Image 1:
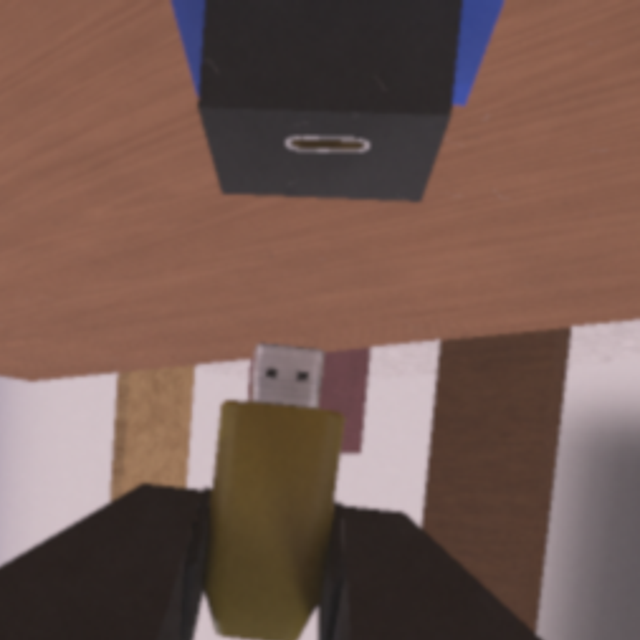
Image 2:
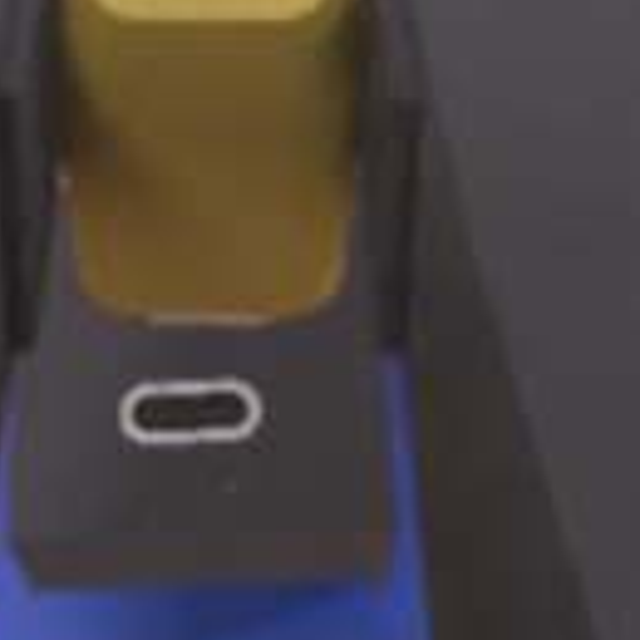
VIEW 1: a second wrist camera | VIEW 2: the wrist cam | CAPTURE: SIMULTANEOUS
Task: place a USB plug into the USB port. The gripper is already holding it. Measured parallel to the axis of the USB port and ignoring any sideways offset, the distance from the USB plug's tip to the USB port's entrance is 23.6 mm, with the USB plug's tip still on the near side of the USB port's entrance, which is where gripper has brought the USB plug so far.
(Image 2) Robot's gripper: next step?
Swing the USB plug's rear end 2 deg to the left and 3 deg toward the viewer, pivoting on its tip. Roll it 3 deg anticlockwise, as seen from its rear end. Shift the USB plug 2 mm to the left and 2 mm away from the viewer. Then push it straight in.
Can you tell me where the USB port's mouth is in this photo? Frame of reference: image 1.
(327, 144)
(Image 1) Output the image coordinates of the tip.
(290, 346)
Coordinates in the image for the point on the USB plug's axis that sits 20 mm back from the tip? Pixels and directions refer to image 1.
(270, 514)
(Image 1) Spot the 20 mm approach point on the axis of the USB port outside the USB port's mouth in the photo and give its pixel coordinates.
(312, 319)
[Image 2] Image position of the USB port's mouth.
(190, 411)
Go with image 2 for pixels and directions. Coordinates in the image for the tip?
(210, 305)
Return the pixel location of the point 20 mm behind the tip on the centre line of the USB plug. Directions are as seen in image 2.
(209, 140)
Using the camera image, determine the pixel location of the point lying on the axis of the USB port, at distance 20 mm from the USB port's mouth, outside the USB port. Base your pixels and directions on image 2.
(174, 308)
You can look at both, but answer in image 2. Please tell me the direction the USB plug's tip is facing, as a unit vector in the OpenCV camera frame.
[0.01, 0.61, 0.79]
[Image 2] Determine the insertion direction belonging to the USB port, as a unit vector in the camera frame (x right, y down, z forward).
[0.05, 0.56, 0.82]
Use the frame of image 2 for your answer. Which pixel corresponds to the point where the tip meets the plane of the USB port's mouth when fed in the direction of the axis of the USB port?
(223, 428)
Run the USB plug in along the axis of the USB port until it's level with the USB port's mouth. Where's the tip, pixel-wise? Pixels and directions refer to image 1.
(307, 138)
